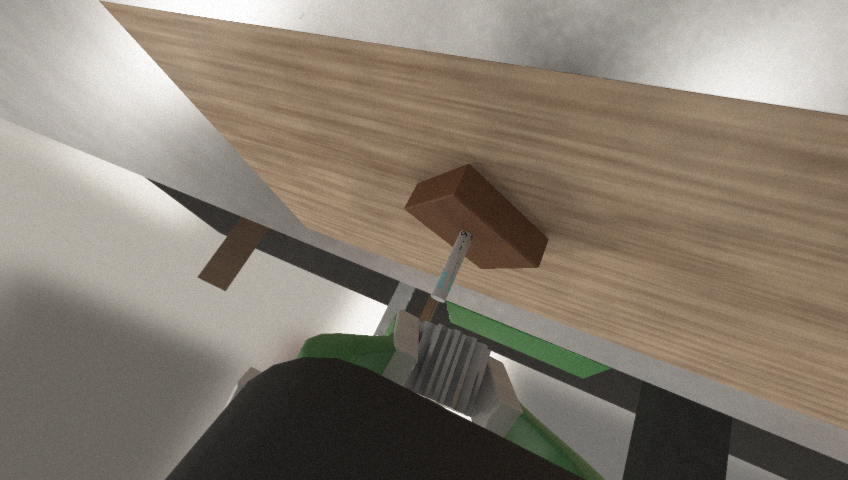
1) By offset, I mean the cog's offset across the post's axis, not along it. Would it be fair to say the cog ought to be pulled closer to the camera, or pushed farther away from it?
pushed
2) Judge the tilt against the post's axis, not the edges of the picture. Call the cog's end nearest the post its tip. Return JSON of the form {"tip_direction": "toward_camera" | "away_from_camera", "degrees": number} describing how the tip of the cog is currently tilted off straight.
{"tip_direction": "away_from_camera", "degrees": 2}
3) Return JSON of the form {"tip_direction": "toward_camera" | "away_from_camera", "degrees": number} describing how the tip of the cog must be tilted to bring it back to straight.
{"tip_direction": "toward_camera", "degrees": 2}
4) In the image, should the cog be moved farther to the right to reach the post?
No
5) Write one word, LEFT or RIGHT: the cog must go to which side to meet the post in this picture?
LEFT
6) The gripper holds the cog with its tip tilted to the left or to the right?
The tip is tilted to the left.
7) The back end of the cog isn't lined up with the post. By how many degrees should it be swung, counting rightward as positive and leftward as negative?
-3°
